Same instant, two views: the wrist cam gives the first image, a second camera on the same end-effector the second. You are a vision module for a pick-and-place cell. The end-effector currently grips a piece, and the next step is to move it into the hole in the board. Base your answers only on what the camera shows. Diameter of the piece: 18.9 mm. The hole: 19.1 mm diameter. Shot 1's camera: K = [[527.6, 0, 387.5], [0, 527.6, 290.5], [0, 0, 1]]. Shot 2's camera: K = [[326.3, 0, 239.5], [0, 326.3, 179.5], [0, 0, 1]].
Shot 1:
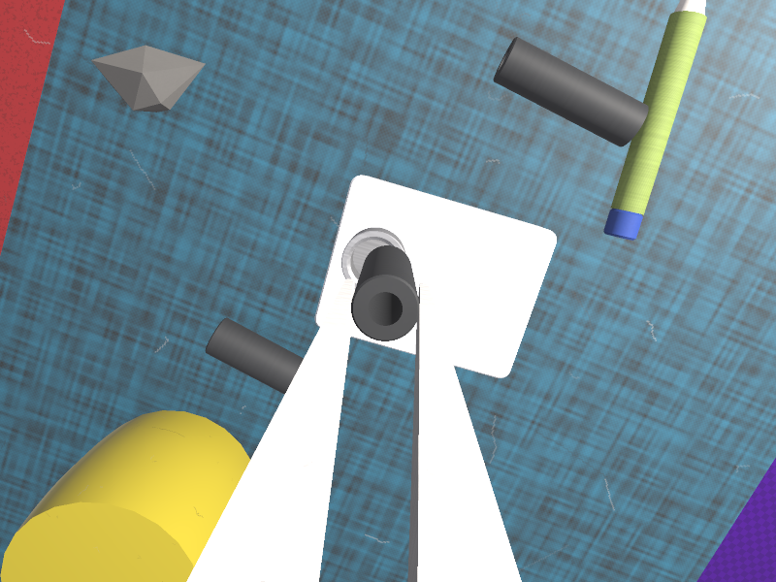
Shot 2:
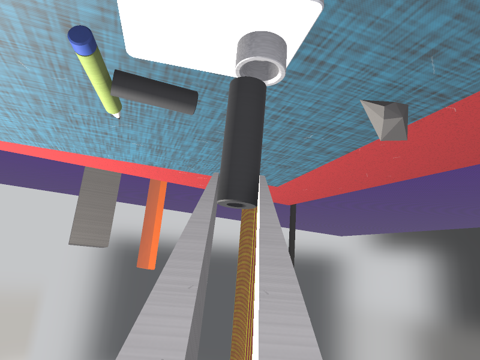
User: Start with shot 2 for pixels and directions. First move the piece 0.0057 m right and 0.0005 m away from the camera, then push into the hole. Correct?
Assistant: Yes. It's already straight, so go ahead.
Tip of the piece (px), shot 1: (387, 269)
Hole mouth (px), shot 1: (373, 263)
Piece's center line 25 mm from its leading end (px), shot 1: (386, 282)
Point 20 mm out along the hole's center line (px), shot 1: (371, 272)
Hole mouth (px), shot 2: (260, 73)
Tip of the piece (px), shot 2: (248, 86)
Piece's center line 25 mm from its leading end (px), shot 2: (243, 132)
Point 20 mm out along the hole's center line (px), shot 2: (257, 108)
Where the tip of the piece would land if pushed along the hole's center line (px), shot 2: (249, 71)
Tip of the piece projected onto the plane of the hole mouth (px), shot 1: (387, 265)
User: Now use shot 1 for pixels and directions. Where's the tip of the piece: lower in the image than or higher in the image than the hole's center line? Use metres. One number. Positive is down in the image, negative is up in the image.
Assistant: 0.0009
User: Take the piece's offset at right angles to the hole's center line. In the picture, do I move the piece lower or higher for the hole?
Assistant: Move it higher in the picture.
